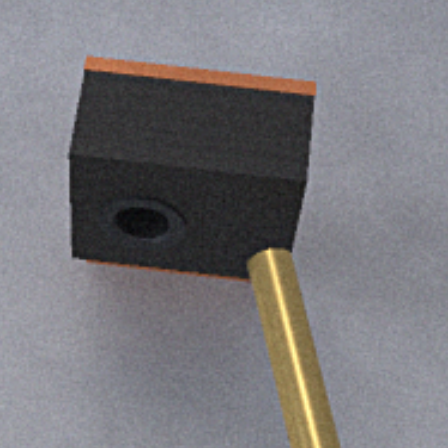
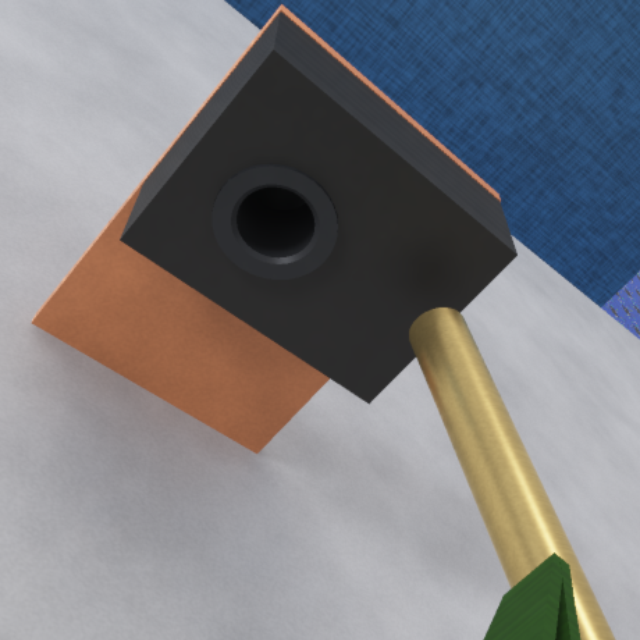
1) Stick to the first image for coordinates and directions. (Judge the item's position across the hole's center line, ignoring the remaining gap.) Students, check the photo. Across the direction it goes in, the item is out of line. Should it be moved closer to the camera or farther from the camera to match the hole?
Farther
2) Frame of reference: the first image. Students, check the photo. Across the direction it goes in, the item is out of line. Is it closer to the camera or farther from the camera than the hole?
Closer
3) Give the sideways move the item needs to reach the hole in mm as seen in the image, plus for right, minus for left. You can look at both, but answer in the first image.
-31.6 mm
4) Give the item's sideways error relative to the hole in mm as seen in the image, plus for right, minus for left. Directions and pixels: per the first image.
+31.6 mm
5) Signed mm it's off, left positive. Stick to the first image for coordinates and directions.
-31.6 mm
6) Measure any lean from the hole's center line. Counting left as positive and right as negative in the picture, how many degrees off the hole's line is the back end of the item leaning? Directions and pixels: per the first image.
-17°
